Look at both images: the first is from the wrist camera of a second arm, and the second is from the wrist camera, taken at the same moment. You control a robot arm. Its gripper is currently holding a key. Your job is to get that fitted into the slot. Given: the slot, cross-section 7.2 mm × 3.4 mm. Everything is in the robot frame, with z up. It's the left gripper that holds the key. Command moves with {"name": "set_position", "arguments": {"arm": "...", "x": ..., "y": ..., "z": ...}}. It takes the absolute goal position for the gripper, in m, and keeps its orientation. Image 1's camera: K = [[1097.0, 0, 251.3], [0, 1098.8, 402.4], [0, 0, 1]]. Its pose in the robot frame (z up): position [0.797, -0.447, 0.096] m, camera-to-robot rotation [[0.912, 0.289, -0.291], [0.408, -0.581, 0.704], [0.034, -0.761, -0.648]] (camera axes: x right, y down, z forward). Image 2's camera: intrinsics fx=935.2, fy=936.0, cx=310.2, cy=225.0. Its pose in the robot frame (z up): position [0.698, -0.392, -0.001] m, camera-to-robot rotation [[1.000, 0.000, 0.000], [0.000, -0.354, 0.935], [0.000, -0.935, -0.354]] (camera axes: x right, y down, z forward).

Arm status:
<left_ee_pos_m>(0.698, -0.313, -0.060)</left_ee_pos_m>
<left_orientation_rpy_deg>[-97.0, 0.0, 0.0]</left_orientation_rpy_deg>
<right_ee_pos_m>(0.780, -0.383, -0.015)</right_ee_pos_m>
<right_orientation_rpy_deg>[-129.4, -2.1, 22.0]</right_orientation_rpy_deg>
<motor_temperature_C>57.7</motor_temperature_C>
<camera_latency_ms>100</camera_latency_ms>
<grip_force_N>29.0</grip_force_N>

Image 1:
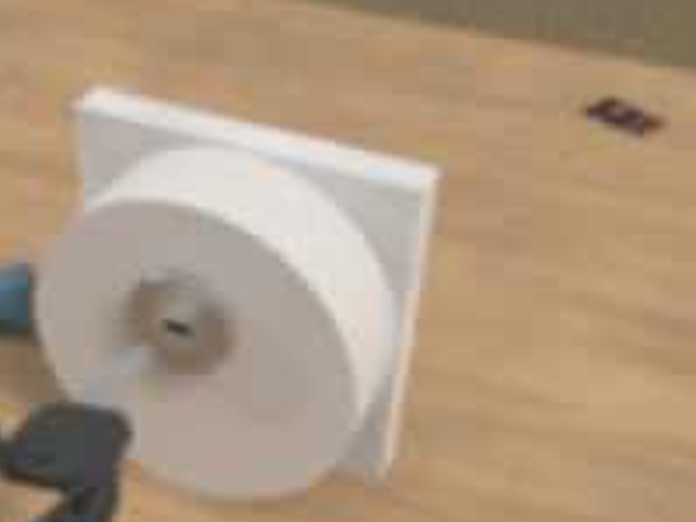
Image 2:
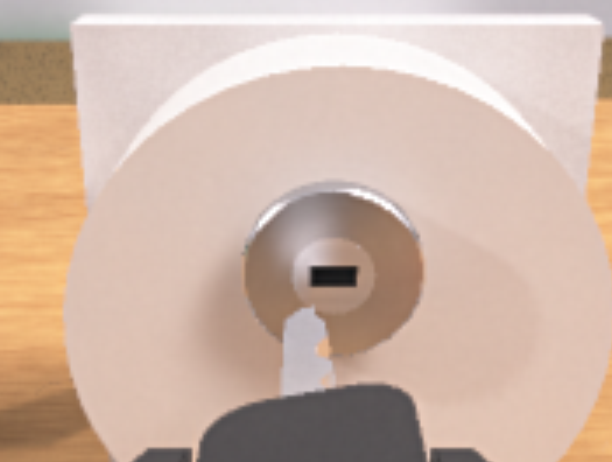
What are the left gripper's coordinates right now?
(0.698, -0.313, -0.060)
